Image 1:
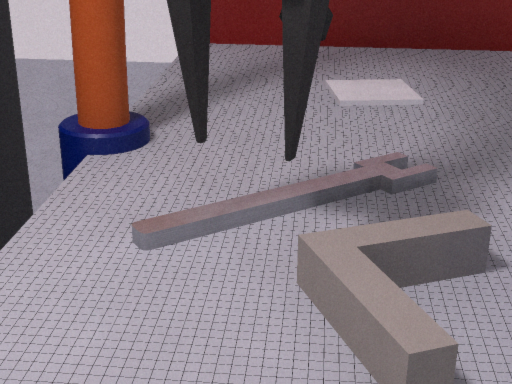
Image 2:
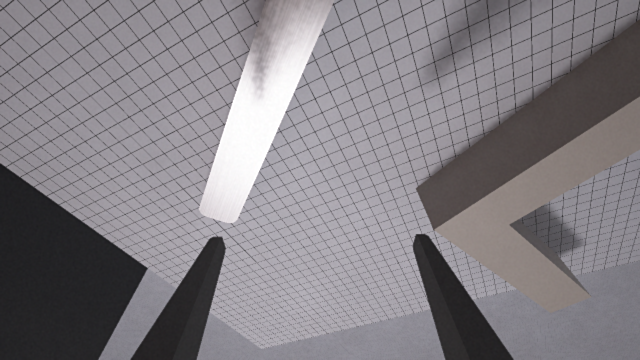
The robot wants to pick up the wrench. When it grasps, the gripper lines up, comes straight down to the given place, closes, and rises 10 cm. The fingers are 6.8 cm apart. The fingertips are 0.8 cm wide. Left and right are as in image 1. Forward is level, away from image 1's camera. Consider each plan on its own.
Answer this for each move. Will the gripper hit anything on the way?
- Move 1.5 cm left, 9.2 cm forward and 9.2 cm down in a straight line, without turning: Yes
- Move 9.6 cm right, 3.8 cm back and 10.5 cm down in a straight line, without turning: Yes
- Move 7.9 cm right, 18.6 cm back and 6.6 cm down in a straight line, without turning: Yes
